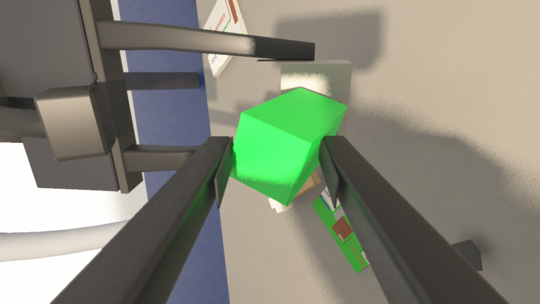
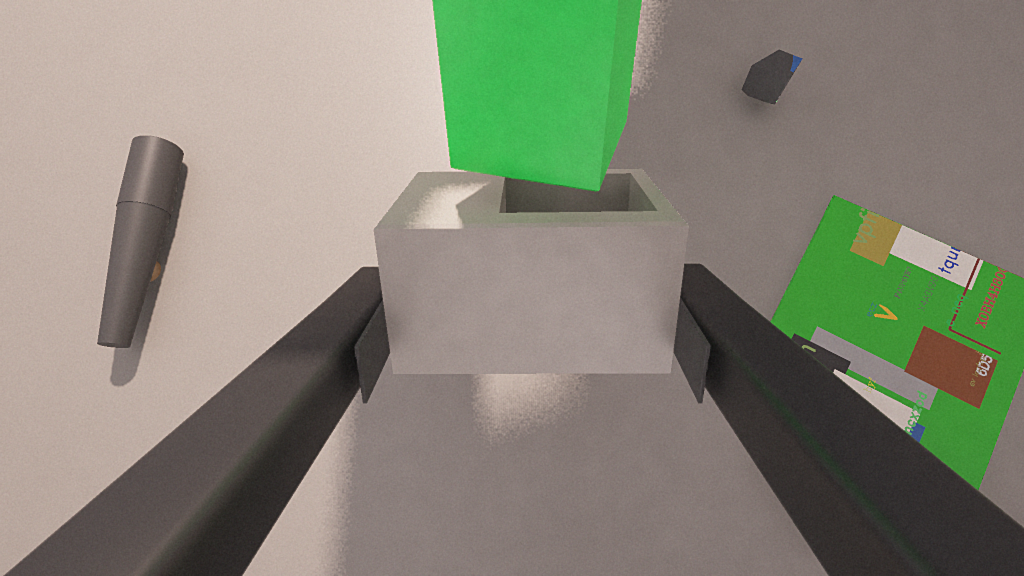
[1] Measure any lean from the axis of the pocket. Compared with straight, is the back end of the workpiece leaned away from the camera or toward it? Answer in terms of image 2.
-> Toward the camera
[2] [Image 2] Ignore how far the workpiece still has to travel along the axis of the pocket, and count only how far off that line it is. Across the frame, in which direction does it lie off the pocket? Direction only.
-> left
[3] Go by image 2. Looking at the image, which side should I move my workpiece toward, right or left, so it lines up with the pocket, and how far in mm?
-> Right, 5 mm
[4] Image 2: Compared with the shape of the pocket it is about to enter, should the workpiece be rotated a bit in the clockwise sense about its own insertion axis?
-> No
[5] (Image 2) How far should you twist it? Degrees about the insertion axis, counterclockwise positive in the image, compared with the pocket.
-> +17
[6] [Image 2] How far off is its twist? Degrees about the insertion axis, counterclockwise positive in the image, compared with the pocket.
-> -17
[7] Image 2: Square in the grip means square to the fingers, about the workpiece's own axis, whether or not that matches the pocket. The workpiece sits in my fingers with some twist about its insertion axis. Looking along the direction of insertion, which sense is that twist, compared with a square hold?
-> Clockwise
